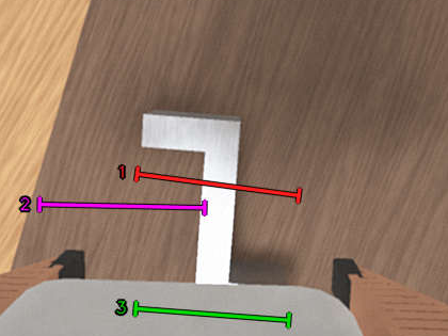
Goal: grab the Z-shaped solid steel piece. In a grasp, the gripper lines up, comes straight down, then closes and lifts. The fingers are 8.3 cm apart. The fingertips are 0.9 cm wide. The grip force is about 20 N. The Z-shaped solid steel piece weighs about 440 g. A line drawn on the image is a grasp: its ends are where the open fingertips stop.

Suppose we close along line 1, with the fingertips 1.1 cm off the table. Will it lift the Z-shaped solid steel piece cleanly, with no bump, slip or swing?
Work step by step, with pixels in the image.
Open fingertips: (137, 174) and (298, 195)
Way in: clear.
The fingers overlap it by 1.4 cm from their tips.
Width at the pads: 1.5 cm
Once gripped, the pads press on it head-on.
Weight: about 440 g
Center of mass: (218, 210), 1.2 cm horizontally from the middle of where it's gripped
The pads can hold that.
Answer: Yes
